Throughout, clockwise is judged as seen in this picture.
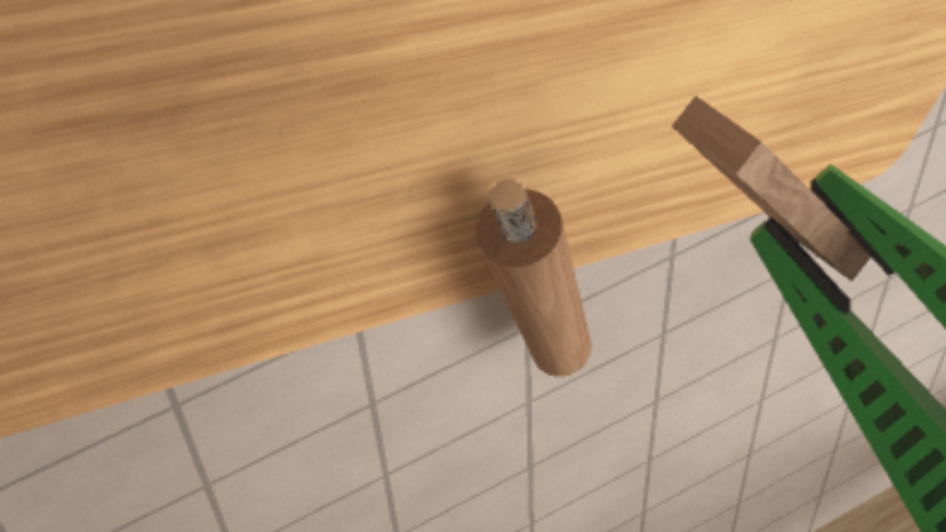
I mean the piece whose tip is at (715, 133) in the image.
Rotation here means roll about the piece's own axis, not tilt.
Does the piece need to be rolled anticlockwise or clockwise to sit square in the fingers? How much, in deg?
16.2 degrees clockwise
